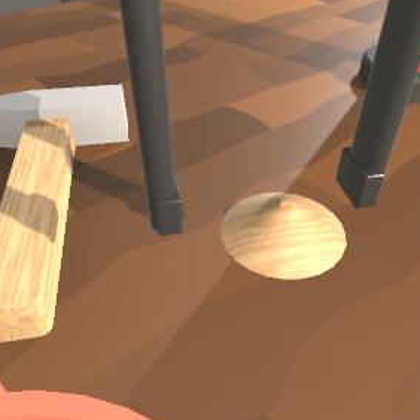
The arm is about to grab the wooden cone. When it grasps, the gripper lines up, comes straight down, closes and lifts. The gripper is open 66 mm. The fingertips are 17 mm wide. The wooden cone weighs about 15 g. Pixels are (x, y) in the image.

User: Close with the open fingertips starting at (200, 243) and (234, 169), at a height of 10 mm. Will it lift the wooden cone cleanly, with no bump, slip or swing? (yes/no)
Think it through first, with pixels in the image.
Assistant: Way in: clear.
Between the pads: nothing. They close 7 mm short of it.
Answer: no
